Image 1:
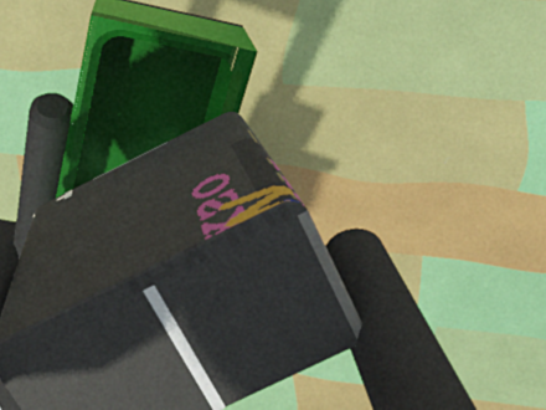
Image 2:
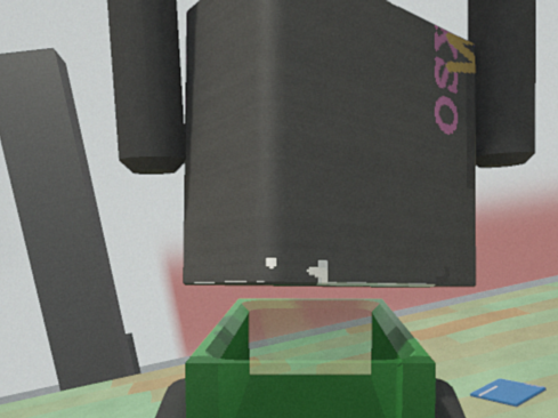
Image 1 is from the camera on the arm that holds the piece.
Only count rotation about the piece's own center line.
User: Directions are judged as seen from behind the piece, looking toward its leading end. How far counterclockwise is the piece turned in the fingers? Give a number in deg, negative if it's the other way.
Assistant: 26
